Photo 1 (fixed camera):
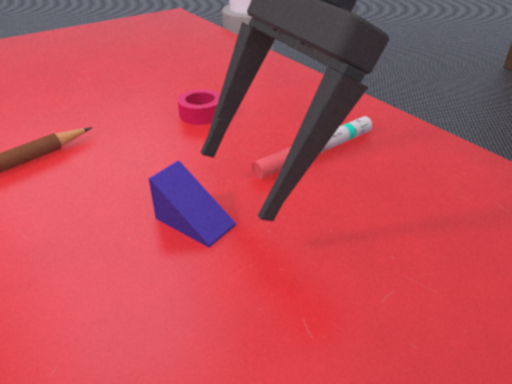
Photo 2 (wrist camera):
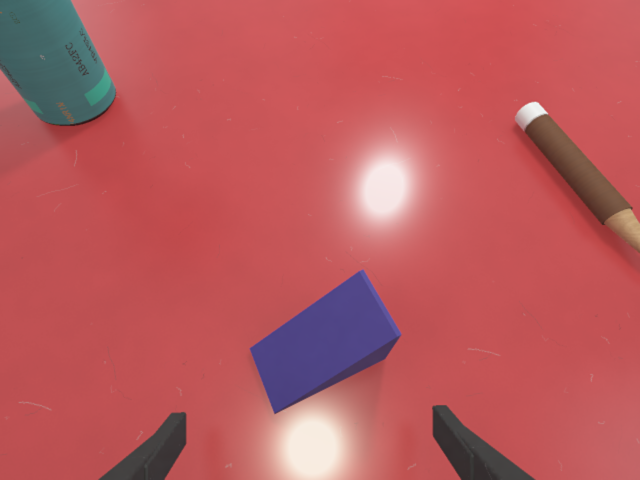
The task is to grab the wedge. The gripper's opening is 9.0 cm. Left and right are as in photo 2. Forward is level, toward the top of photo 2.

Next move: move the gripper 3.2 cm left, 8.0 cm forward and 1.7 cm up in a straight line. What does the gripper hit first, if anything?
The wedge
